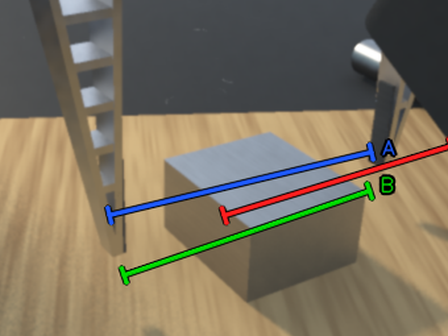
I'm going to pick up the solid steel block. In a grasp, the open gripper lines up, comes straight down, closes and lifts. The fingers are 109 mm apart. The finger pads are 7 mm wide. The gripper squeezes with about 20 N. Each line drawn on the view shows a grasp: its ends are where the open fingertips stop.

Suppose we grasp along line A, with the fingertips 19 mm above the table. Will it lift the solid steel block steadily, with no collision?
Yes
